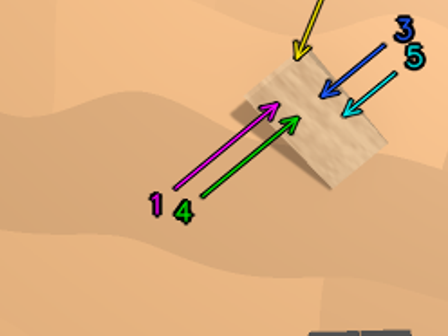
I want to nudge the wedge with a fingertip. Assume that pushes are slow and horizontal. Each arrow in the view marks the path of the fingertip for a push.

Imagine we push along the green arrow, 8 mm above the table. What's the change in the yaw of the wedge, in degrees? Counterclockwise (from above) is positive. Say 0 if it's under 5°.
0
